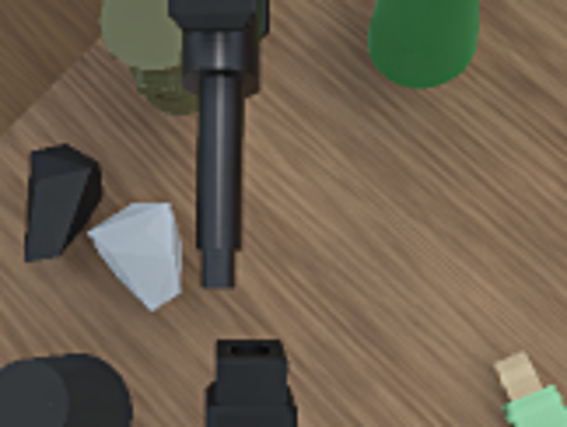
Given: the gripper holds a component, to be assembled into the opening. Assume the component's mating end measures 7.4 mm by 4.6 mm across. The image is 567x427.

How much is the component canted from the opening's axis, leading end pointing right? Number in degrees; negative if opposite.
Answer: -0.6
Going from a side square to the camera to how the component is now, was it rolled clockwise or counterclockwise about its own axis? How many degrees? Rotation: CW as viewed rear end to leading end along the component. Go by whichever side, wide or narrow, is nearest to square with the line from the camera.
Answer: Hard to tell from this view: probably between 25.0° clockwise and 8.0° counterclockwise. I'd look again from closer, or from another side.
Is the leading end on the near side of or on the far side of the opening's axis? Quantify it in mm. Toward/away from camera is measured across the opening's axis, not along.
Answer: Hard to tell from this view: somewhere between 0 mm and 10 mm to the far side. A closer look or another angle would help.
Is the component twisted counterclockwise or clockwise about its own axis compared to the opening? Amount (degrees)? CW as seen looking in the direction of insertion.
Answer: Unclear from this view: probably between 12.0° clockwise and 21.0° counterclockwise. I'd look again from closer, or from another side.
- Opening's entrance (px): (249, 348)
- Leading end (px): (218, 288)
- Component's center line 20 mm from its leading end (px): (220, 152)
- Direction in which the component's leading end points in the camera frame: [-0.01, 1.00, 0.03]
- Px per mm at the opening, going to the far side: 1.5
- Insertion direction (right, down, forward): [0.00, 0.98, 0.19]
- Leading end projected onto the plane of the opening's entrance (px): (218, 344)
